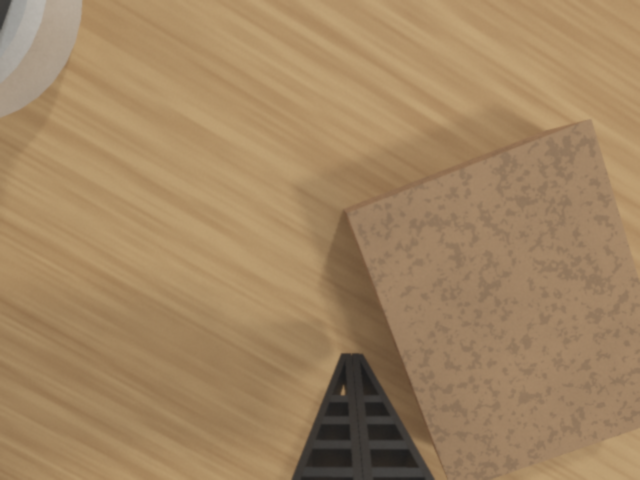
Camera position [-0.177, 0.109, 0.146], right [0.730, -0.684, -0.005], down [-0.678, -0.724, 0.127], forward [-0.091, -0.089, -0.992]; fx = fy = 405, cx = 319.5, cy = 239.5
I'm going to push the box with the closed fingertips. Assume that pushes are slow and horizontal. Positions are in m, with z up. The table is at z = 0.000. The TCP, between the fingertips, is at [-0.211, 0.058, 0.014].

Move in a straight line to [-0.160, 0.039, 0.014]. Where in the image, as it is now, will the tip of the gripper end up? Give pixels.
[500, 307]

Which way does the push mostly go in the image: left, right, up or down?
right

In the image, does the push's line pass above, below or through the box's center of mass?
Through it

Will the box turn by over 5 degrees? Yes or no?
No
